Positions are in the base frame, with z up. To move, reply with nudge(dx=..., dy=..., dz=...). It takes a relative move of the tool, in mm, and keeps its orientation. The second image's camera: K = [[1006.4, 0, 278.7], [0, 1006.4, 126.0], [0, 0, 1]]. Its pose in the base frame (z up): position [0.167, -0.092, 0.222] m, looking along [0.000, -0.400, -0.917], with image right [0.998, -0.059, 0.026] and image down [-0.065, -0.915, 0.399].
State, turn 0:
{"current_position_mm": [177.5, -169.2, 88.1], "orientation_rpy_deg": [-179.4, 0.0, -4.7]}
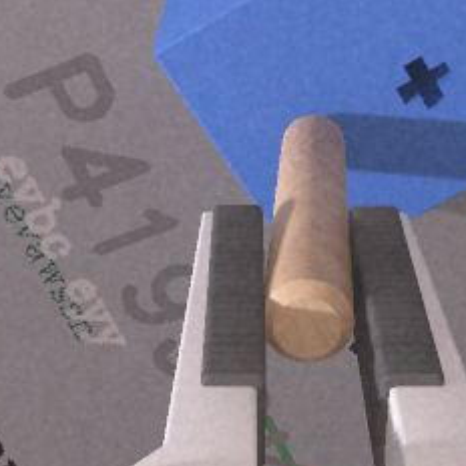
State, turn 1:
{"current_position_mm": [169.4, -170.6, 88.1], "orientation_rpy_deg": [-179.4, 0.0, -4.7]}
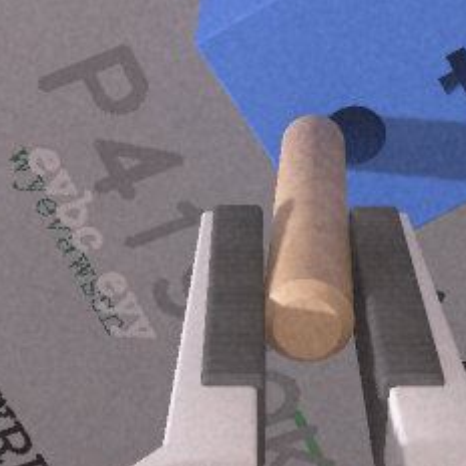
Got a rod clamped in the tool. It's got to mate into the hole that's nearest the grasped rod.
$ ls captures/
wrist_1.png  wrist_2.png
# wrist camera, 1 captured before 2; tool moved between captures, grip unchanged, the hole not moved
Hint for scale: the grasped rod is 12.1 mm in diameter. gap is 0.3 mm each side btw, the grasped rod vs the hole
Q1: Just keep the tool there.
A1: nudge(dx=0.0, dy=0.0, dz=0.0)
